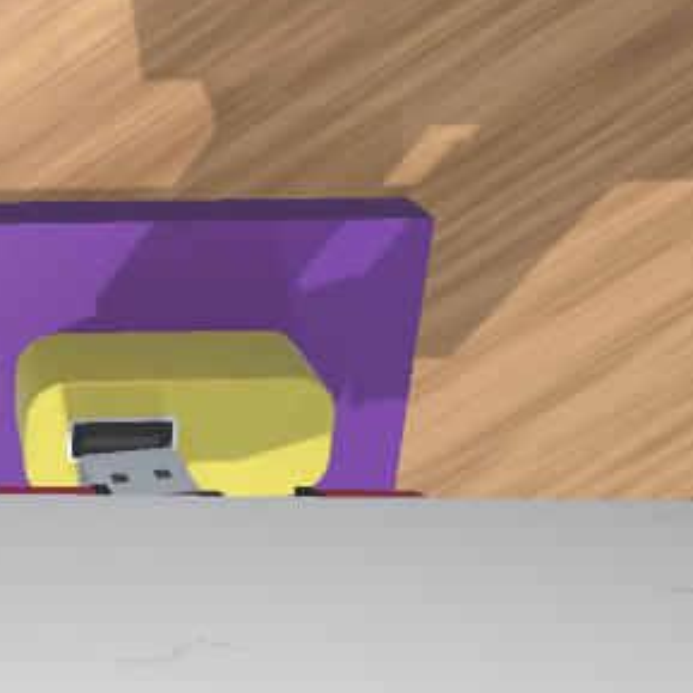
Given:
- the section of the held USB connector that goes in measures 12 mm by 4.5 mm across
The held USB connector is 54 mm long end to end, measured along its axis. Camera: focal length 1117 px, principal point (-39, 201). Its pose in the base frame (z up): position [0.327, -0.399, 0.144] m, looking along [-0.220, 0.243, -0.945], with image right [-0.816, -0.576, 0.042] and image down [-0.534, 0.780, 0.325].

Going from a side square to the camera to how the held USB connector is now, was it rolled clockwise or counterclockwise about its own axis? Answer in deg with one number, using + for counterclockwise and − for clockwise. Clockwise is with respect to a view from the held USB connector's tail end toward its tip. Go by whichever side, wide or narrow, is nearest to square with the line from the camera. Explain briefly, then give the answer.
Across its tip, its midline runs from (78, 470) to (172, 461)
Square to the camera, that would run from (83, 489) to (168, 442)
So it's rolled about 27° clockwise
Answer: -27
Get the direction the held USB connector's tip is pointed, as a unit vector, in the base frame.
[0.11, 0.06, -0.99]
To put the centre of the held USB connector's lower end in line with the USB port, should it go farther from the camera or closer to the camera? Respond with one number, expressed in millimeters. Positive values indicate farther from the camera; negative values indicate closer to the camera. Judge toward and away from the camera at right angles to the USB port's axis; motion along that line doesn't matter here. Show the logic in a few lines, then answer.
Tip at (125, 465), USB port at (122, 439)
Gap along the axis ≈ 2.6 mm
Pushed straight in, it lands at (122, 454)
Its miss has a component of 14.1 px farther from the camera
Scale that way ≈ 6.91 px/mm
Offset = 14.1 / 6.91 = 2.0 mm
Answer: -2.0
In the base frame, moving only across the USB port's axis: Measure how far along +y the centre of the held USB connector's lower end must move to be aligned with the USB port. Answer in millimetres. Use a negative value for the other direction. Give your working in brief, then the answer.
Move right ≈ 0.6 mm, along [-0.59, -0.81, 0.00]
Move farther from the camera ≈ -2.0 mm, along [-0.81, 0.59, 0.00]
y: 0.6 × -0.81 + -2.0 × 0.59 = -1.7 mm
Answer: -1.7
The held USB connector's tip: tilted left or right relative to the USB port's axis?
left
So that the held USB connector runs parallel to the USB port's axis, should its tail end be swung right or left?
left
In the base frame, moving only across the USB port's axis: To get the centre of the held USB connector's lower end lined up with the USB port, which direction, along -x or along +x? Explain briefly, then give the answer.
Move right ≈ 0.6 mm, along [-0.59, -0.81, 0.00]
Move farther from the camera ≈ -2.0 mm, along [-0.81, 0.59, 0.00]
x: 0.6 × -0.59 + -2.0 × -0.81 = 1.3 mm
Answer: +x
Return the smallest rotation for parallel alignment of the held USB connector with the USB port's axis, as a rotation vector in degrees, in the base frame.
[-4, 6, 0]
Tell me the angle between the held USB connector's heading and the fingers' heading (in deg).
25°
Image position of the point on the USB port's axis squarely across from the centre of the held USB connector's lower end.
(126, 450)
